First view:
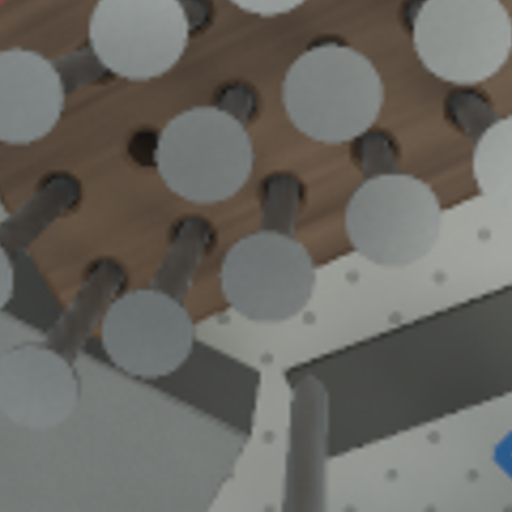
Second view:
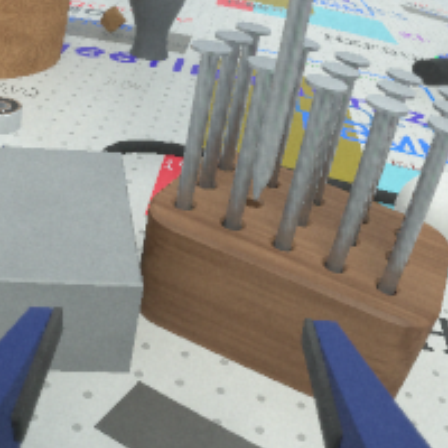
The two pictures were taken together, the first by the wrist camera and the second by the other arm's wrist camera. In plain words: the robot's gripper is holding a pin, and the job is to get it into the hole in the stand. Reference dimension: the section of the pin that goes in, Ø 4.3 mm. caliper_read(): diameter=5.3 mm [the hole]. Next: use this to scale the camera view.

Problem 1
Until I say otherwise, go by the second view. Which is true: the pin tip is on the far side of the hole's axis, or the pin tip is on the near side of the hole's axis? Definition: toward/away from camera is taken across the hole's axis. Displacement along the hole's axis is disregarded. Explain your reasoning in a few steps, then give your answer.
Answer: The second view: tip at [255, 199], hole at [252, 201]
The first view: tip at [310, 376], hole at [146, 149]
Let g be the gap along the axis, d the offset away from the second view's camera, and s the offset to the right in the second view
s ≈ 0.7 mm
In the second view it looks 0.4 mm out along the axis: 0.88 g + 0.48 d = 0.4
In the first view it looks 34.2 mm across the axis (right is positive): -1.0 d + 0.08 s = 34.2
Solving: g = 19.1 mm, d = -34.1 mm
Answer: near side

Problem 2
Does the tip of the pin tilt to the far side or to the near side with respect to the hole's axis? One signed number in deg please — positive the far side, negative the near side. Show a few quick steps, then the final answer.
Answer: Tip at [255, 199]
30 mm back along its center line: [287, 63]
If it were straight, that would be at [287, 63]
The difference has a component of 0.0 px to the near side
At about 1.46 px/mm, that's 0.0 / 1.46 = 0.0 mm
Its tail end leans asin(0.0 / 30) = 0° that way
Answer: 0

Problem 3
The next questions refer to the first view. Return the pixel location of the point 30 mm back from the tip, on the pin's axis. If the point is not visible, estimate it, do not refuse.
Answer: [305, 481]

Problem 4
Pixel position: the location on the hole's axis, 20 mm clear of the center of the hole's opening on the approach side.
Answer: [120, 175]

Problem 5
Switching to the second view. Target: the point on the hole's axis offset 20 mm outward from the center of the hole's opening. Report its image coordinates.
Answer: [268, 134]

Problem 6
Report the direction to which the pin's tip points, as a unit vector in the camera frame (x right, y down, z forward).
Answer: [-0.12, 0.83, 0.55]

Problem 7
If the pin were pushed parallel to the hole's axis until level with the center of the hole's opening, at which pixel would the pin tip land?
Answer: [236, 273]

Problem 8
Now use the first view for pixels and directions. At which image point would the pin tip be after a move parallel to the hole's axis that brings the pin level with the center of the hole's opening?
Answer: [312, 327]

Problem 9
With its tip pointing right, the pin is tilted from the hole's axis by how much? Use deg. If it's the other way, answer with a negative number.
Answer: 0

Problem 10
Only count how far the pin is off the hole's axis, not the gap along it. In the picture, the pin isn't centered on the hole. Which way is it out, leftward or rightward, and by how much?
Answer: Rightward, 23.3 mm

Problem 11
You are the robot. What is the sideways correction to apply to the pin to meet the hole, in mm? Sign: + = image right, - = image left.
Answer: -23.3 mm
